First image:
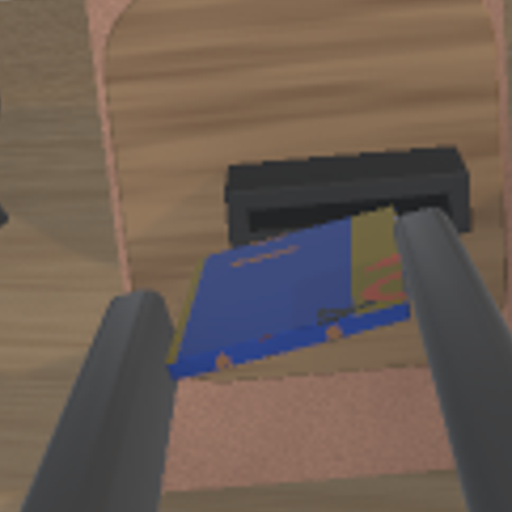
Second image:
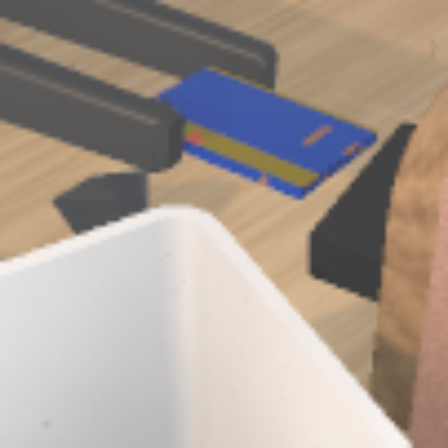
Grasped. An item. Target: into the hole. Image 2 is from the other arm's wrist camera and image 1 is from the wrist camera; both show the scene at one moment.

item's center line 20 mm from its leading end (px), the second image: [229, 120]
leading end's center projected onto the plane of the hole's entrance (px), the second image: [374, 176]
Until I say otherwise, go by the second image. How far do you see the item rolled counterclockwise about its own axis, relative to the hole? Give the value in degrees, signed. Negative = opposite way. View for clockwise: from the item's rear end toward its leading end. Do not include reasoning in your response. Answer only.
11
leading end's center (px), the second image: [341, 164]
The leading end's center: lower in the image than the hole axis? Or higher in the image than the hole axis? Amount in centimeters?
0.35 cm higher
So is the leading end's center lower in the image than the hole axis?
no
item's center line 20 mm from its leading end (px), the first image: [291, 298]
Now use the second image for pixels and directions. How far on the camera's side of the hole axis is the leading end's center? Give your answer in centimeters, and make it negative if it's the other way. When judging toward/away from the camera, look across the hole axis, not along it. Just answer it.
-0.55
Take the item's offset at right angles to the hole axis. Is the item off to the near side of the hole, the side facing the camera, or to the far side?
far
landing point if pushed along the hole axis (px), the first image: [297, 226]
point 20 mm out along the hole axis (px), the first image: [357, 266]
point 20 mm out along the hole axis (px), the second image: [237, 150]
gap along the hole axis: 0.55 cm
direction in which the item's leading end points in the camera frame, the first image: [0.04, -0.33, 0.94]
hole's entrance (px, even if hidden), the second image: [355, 194]
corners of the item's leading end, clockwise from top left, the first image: [198, 258], [393, 205], [398, 221], [203, 274]
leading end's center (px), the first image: [297, 240]
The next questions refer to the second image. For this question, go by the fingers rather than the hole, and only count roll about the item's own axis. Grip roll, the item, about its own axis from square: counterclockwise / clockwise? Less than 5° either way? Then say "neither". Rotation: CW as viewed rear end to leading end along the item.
neither
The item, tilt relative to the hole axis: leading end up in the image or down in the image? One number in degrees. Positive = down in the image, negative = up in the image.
1
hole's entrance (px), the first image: [349, 213]
